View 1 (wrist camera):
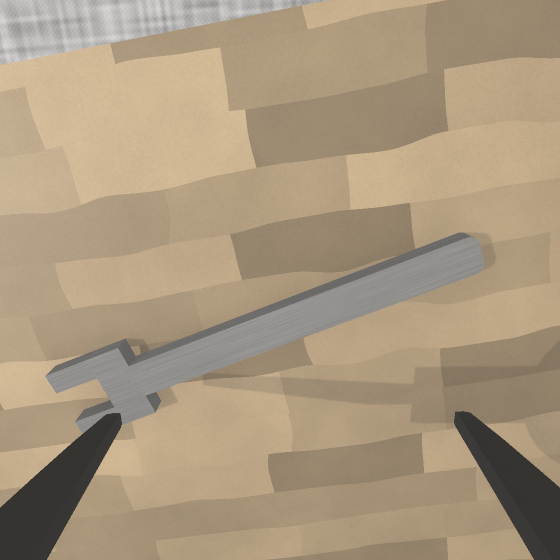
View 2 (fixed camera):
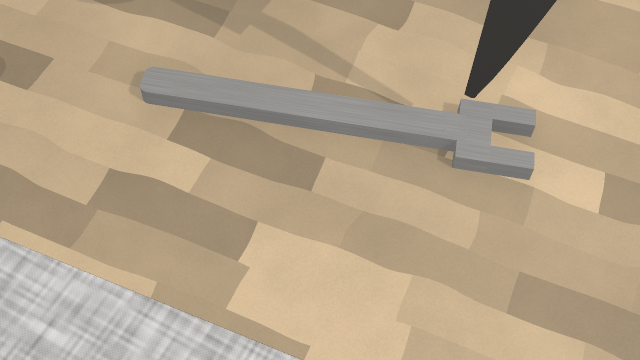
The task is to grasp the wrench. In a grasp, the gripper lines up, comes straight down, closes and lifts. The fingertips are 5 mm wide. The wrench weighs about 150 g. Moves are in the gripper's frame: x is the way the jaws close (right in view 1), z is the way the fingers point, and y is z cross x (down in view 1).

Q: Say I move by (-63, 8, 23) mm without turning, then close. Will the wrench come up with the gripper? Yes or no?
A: Yes
